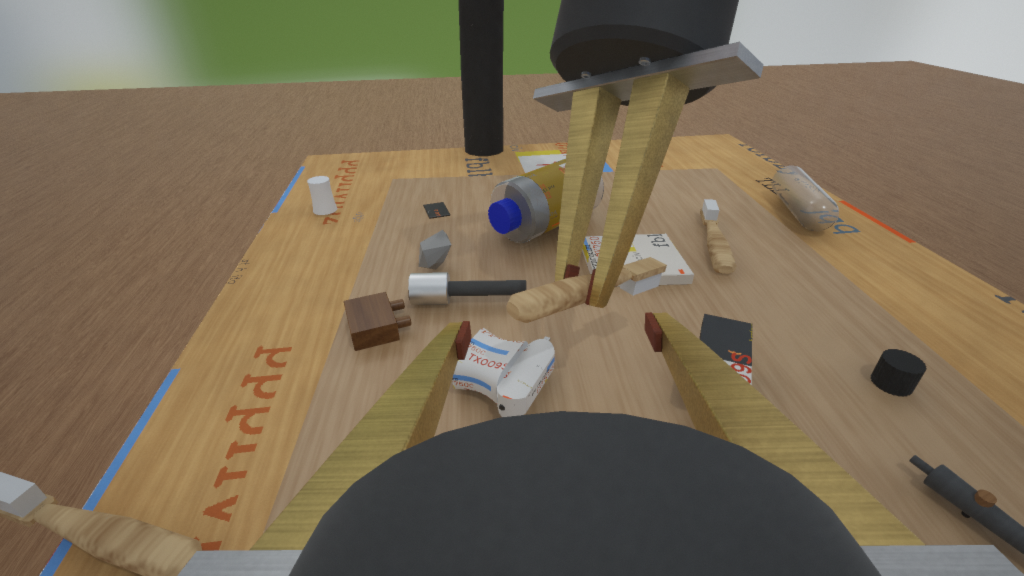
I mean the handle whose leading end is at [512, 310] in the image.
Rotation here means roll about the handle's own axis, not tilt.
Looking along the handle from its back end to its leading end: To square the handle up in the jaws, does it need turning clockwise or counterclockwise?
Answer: Clockwise
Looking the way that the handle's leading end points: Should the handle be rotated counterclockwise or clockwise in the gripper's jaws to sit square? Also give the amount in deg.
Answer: 17 degrees clockwise
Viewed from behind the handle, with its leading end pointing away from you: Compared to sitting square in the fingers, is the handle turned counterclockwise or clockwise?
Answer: Counterclockwise
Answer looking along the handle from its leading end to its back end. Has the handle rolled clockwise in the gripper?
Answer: Yes
